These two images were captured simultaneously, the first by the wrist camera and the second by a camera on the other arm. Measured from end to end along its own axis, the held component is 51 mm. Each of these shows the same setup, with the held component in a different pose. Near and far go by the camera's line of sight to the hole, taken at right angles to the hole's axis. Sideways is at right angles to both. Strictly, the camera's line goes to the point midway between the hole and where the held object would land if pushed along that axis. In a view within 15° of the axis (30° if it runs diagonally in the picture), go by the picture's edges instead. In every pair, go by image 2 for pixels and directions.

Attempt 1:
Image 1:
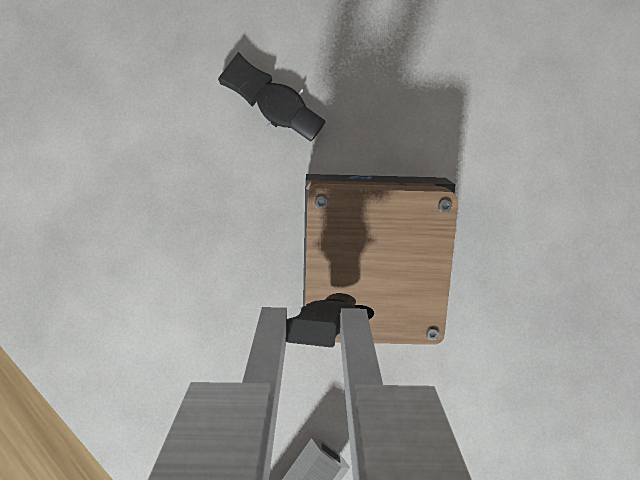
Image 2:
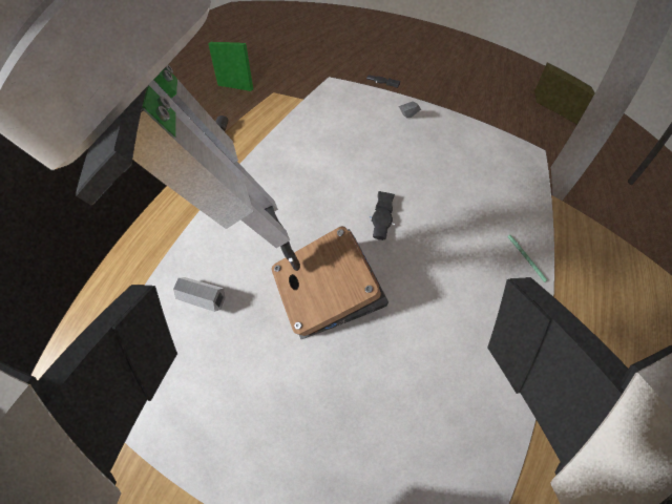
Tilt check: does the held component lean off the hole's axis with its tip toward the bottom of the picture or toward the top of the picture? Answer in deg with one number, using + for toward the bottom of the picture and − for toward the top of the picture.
+16
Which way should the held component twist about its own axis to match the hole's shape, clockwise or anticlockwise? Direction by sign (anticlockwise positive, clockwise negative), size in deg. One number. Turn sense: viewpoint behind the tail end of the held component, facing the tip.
0
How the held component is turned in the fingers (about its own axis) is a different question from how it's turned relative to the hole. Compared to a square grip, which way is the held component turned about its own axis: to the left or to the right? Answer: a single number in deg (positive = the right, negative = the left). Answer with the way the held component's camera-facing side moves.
-1
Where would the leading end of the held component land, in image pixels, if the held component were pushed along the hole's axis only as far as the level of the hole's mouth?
[300, 268]
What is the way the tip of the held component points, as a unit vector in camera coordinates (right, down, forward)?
[0.24, 0.63, 0.74]

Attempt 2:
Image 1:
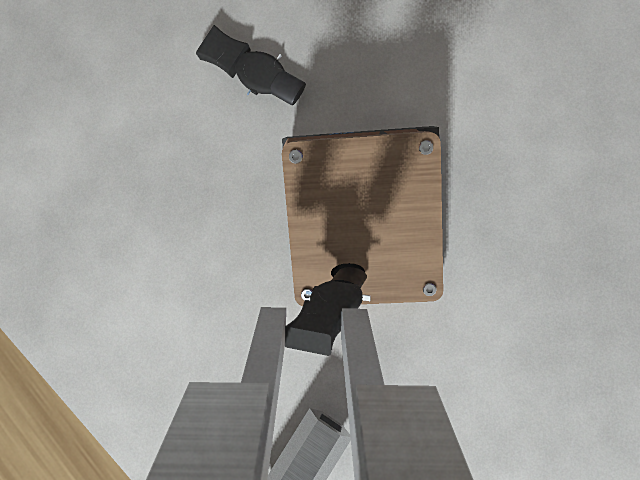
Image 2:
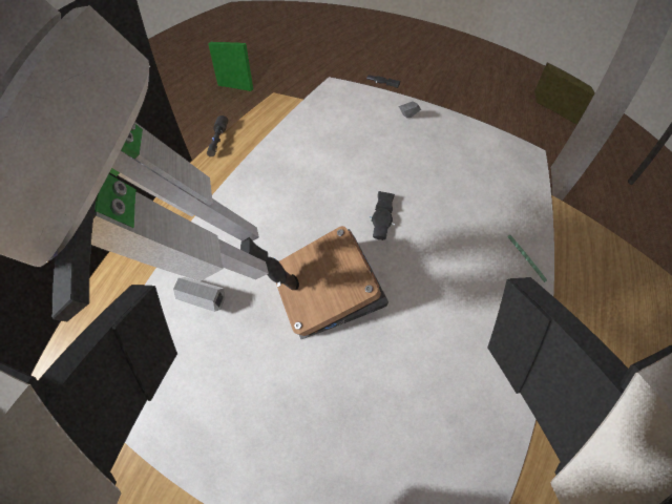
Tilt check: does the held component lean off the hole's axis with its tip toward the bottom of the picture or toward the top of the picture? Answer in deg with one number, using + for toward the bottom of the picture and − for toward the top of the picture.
+3
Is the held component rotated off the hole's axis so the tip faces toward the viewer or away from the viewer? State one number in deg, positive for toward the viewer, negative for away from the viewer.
+17
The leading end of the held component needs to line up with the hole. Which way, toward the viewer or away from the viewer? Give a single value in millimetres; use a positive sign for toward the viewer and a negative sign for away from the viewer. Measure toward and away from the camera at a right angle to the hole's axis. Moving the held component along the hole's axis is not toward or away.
-1.6
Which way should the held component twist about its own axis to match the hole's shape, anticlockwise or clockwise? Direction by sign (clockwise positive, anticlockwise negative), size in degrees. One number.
-5
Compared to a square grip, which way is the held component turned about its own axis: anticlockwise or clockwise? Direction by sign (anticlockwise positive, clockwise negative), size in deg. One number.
+2
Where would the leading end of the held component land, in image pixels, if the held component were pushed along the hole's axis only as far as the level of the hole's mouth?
[294, 284]
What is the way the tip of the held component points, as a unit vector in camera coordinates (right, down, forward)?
[0.51, 0.51, 0.69]
